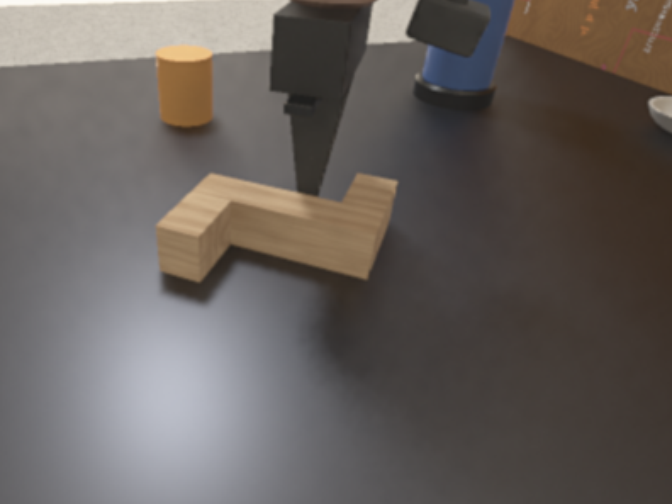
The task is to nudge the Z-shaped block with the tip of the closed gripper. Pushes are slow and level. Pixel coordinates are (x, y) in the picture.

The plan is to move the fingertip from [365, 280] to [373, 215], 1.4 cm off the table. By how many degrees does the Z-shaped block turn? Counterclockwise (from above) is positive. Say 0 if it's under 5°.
37

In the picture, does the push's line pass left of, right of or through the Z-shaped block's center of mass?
Right of it

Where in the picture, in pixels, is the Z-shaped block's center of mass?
[284, 223]

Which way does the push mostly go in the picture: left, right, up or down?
up
